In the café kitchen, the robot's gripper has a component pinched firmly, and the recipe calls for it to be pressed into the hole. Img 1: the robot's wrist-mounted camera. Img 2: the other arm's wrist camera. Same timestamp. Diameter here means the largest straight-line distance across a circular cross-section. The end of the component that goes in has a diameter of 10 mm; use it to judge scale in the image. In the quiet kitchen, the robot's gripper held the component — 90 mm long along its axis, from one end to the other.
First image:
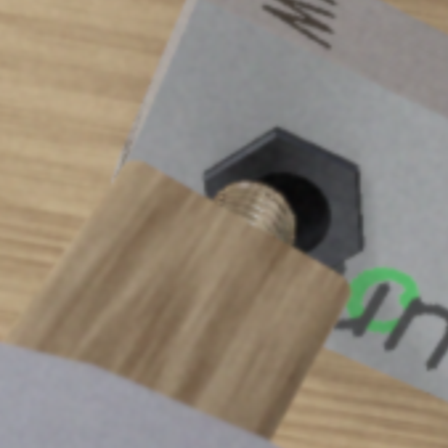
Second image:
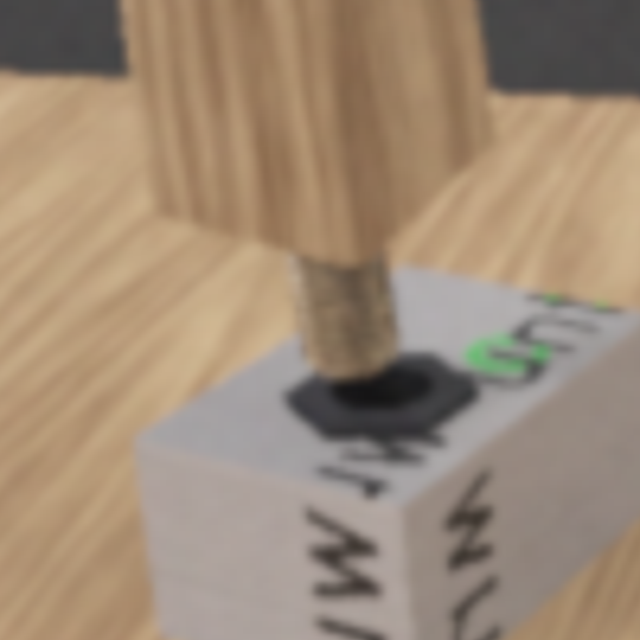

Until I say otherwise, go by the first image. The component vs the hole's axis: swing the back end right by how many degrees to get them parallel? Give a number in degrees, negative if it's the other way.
11
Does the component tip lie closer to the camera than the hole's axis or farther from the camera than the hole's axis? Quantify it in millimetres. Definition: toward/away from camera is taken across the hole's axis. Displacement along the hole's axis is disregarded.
2 mm closer
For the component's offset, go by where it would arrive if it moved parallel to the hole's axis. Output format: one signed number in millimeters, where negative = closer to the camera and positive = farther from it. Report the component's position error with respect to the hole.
-2
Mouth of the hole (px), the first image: [284, 215]
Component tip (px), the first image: [253, 222]
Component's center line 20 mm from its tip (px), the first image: [197, 313]
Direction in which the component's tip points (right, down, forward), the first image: [0.26, -0.63, 0.73]
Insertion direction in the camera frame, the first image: [0.06, -0.67, 0.74]
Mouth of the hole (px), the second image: [381, 387]
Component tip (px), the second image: [351, 350]
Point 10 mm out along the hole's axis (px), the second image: [374, 295]
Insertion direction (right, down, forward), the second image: [-0.02, 0.92, 0.38]
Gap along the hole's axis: 5 mm
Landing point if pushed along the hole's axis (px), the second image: [356, 400]
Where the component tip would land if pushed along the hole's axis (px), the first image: [257, 198]
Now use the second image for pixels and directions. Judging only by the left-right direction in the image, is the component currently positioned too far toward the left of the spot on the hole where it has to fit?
Yes
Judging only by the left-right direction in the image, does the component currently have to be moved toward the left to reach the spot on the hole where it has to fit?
No
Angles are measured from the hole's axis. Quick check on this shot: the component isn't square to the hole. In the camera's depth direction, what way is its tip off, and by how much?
Away from the camera, 11°
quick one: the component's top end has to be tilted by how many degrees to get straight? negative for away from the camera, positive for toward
-11°
